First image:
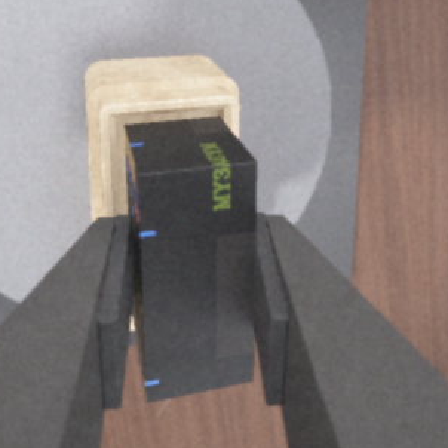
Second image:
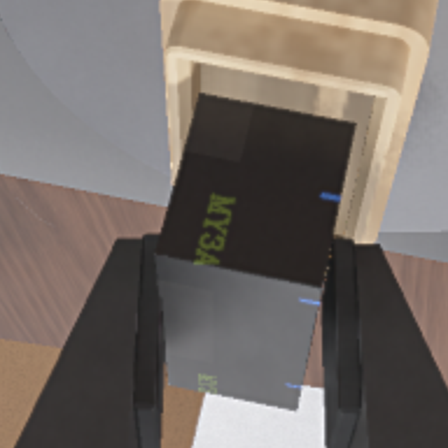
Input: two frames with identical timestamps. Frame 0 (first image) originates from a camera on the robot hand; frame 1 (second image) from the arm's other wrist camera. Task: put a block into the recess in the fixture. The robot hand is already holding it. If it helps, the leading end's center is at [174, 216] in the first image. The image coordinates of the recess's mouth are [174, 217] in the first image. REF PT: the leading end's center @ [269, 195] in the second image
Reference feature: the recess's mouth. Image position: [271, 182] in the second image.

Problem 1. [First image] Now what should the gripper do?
It's lined up and straight, so slide it straight in.
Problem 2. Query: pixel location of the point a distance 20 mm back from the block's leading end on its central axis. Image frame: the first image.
[199, 283]
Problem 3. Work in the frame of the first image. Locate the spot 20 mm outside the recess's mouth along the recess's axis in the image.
[198, 284]
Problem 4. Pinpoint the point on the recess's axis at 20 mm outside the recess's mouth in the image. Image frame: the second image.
[237, 326]
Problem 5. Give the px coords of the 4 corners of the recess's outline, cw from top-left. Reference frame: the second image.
[187, 66], [374, 102], [336, 271], [194, 243]
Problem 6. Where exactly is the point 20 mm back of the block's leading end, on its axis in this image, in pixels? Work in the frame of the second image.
[235, 339]
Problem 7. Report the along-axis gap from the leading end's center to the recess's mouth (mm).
1.2 mm
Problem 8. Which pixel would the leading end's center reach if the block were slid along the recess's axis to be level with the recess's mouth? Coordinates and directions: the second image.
[271, 187]
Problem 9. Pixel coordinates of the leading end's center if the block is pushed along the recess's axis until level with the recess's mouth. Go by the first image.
[173, 213]
